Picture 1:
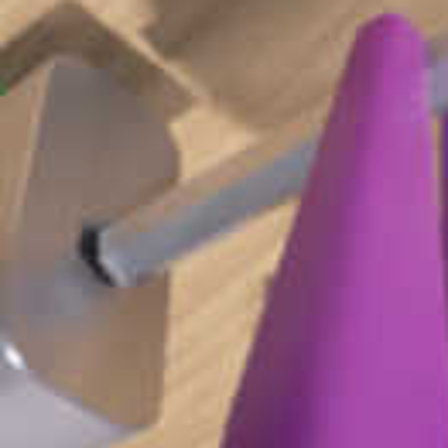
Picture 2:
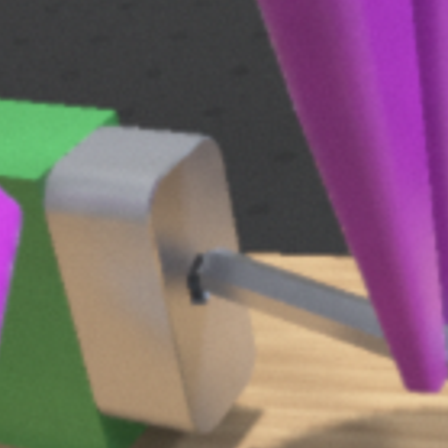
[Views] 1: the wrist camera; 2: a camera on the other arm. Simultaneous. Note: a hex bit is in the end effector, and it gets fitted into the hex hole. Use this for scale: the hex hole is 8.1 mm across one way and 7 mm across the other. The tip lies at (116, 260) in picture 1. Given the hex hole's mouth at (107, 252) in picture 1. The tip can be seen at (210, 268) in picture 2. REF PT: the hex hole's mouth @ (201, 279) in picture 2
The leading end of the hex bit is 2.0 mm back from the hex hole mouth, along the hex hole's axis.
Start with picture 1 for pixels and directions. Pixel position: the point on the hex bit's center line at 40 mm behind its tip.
(415, 88)

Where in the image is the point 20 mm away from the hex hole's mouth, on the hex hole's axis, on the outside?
(230, 174)

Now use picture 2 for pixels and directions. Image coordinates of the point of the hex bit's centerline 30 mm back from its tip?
(371, 325)

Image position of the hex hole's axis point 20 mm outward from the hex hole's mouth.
(312, 296)

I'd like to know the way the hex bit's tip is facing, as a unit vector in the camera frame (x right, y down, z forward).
[-0.85, -0.31, 0.43]

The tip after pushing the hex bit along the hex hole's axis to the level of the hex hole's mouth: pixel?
(199, 266)

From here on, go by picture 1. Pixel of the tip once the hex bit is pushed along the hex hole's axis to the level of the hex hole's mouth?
(104, 268)

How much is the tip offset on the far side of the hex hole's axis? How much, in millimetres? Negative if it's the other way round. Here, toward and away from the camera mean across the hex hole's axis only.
-2

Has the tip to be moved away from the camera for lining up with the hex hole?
yes

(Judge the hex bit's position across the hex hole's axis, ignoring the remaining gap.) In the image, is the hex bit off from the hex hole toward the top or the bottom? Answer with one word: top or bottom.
bottom

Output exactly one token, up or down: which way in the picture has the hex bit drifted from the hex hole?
down

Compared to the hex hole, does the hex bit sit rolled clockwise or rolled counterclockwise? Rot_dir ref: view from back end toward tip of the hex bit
counterclockwise

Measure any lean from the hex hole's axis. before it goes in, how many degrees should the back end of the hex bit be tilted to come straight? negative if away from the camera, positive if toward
+10°

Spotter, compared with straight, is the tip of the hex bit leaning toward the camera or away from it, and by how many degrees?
Toward the camera, 10°

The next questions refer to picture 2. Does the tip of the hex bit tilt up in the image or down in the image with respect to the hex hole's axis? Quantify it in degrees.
up, 10 deg

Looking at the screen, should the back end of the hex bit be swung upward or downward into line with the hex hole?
upward
